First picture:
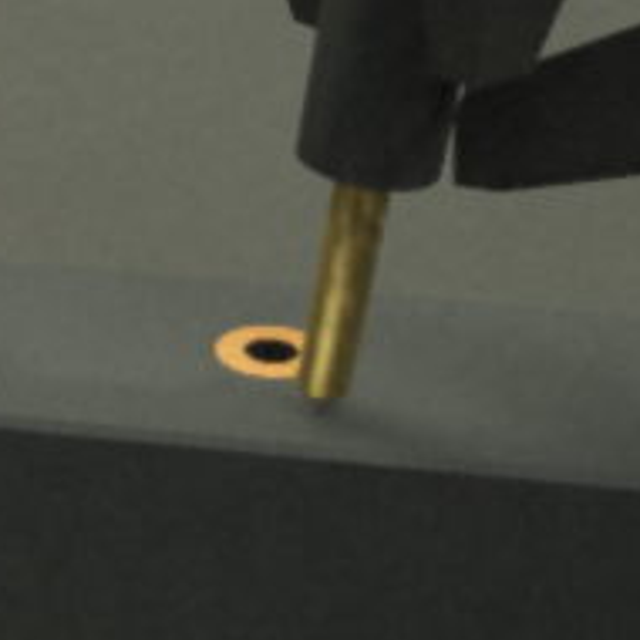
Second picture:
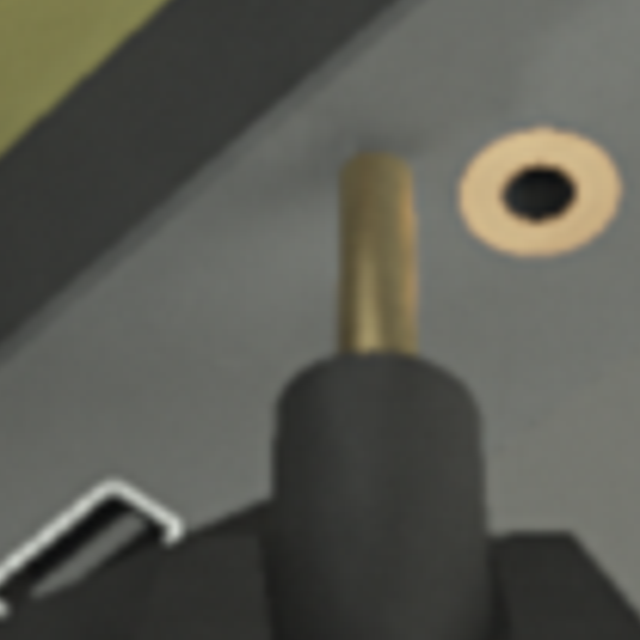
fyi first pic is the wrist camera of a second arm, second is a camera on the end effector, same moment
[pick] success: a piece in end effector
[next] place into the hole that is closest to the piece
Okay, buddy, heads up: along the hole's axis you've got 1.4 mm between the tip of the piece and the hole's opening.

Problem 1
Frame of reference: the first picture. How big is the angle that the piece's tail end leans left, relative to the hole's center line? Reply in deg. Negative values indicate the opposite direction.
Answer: -6
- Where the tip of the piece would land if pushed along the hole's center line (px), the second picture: (373, 155)
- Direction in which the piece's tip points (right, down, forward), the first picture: [-0.13, 0.84, 0.53]
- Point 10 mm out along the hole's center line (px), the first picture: (279, 230)
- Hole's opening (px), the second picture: (539, 193)
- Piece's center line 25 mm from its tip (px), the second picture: (378, 539)
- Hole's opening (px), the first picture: (271, 351)

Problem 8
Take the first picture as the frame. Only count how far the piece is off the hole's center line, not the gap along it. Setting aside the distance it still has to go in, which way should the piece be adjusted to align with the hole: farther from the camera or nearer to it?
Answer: Farther

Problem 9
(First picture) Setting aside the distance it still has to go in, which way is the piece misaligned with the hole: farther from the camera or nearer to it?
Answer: Nearer
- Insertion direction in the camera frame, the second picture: [0.06, -0.48, 0.88]
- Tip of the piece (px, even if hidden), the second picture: (375, 171)

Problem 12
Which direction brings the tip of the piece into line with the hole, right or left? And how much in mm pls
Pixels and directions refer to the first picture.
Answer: Left, 3.9 mm
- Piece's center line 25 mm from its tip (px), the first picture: (388, 61)
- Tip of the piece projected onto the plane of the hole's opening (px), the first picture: (319, 409)
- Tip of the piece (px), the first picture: (321, 392)
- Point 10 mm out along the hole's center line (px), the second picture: (566, 314)
